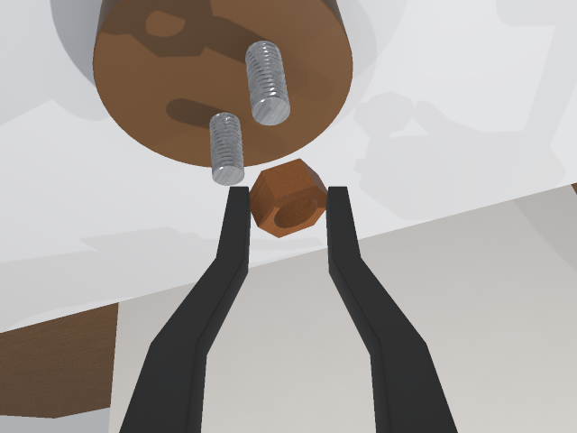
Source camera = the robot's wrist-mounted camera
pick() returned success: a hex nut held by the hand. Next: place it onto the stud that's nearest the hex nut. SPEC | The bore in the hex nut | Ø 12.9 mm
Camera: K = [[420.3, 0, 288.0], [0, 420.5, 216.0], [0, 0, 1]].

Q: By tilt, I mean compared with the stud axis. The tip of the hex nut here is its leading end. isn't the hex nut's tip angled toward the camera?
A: no

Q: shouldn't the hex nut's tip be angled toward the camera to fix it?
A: yes

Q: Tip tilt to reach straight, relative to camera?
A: 2° toward the camera.

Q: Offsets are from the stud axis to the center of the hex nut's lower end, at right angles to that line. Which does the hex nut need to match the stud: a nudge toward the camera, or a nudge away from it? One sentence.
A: It needs a nudge toward the camera.

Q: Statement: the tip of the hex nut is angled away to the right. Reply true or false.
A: false

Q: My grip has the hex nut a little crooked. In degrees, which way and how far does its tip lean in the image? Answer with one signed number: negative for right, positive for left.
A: 15°

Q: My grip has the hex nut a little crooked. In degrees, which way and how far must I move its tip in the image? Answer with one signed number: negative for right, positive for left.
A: -15°
